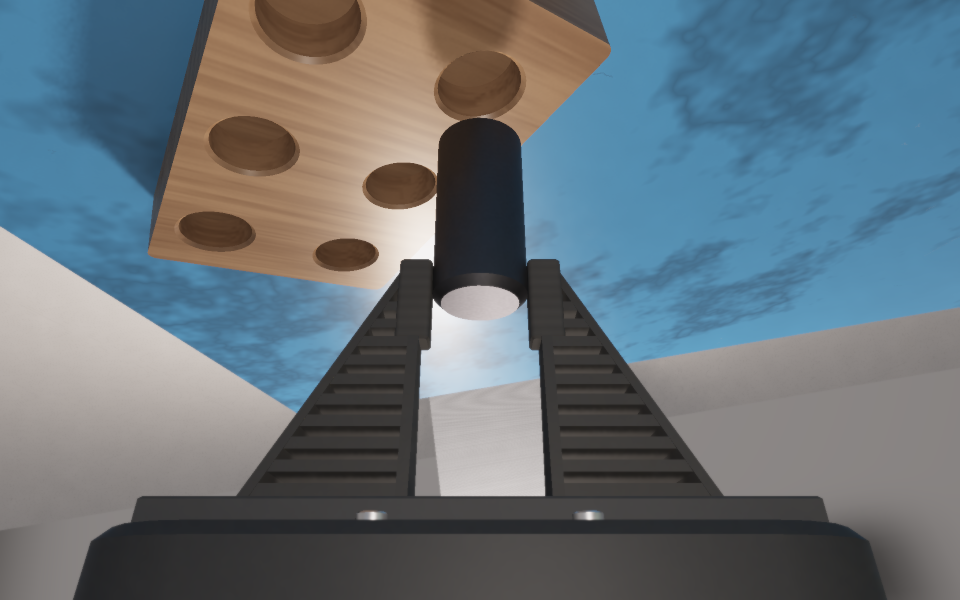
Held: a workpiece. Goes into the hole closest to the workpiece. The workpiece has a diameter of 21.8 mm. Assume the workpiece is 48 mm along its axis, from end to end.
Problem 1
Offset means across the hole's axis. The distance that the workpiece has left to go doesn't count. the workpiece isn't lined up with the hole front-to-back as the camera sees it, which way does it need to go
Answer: forward, toward the camera
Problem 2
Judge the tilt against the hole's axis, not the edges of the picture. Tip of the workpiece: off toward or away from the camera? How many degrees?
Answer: Away, 3°
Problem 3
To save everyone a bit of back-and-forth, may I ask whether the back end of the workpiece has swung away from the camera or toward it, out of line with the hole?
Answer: Toward
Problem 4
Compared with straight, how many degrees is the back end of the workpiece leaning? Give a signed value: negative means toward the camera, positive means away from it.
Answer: -3°
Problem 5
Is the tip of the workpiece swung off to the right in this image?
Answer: Yes.
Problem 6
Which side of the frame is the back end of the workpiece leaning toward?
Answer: Left
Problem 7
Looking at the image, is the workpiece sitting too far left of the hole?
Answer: Yes
